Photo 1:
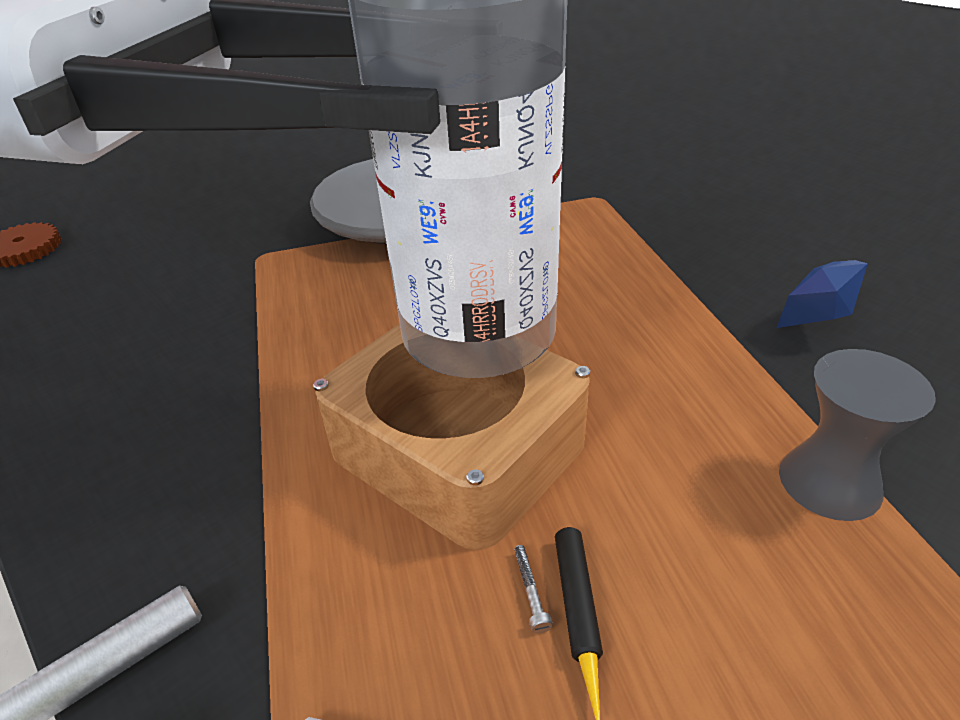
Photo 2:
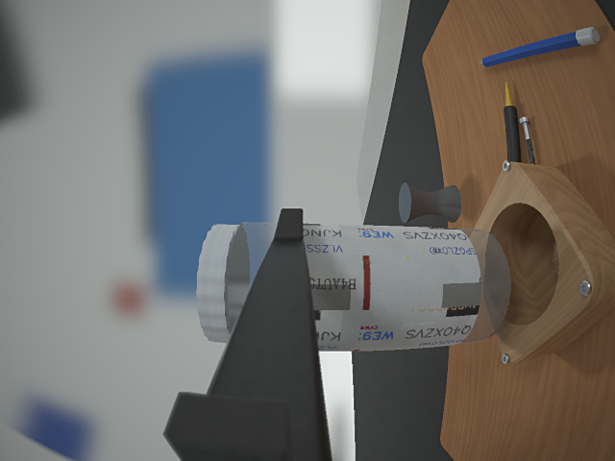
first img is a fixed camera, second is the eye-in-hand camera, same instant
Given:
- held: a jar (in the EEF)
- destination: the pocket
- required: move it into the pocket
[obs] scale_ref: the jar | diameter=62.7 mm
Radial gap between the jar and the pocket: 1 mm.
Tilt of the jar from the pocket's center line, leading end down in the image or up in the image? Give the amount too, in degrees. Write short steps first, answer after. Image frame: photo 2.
Leading end at (479, 285)
50 mm back along its center line: (397, 287)
If it were straight, that would be at (396, 290)
The difference has a component of 2.7 px up in the image
At about 1.95 px/mm, that's 2.7 / 1.95 = 1.4 mm
Its back end leans asin(1.4 / 50) = 2° that way, so its leading end points down in the image
Answer: 2 degrees down

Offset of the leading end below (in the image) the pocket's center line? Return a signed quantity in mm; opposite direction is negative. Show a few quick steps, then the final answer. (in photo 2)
Leading end at (479, 285), pocket at (516, 264)
Gap along the axis ≈ 14.5 mm
Pushed straight in, it lands at (499, 283)
Its miss has a component of 17.7 px down in the image
Scale that way ≈ 1.81 px/mm
Offset = 17.7 / 1.81 = 9.8 mm
Answer: 9.8

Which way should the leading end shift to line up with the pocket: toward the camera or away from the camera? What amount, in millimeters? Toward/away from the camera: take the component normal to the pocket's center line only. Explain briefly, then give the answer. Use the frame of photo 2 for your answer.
Photo 2: leading end at (479, 285), pocket at (516, 264)
Photo 1: leading end at (478, 329), pocket at (445, 380)
Let g be the gap along the axis, d the offset away from photo 2's camera, and s the offset downward in photo 2
s ≈ 9.8 mm
In photo 2 it looks 22.2 mm out along the axis: 0.77 g + 0.64 d - 0.02 s = 22.2
In photo 1 it looks 15.6 mm across the axis (right is positive): 0.98 d - 0.19 s = 15.6
Solving: g = 14.3 mm, d = 17.8 mm
Answer: 17.8 mm toward

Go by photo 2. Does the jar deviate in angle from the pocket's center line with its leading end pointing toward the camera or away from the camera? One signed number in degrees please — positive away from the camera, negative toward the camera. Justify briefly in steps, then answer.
If it were straight, the jar would be seen about 57° from end-on
It's seen about 57° from end-on
Its back end leans 57 - 57 = 0°
Answer: 0

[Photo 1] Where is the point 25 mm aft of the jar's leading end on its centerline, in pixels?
(475, 278)

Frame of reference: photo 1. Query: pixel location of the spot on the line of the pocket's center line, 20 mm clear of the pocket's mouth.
(441, 341)

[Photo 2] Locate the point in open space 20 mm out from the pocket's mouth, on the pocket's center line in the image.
(487, 266)

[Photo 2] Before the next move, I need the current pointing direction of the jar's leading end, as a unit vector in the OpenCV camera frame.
[1.00, 0.03, 0.01]

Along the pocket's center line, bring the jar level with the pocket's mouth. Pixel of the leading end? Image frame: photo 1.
(480, 356)

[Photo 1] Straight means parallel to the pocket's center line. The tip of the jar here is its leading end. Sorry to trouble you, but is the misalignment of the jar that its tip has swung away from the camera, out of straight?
Yes

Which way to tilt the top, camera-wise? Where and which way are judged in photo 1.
Away from the camera.
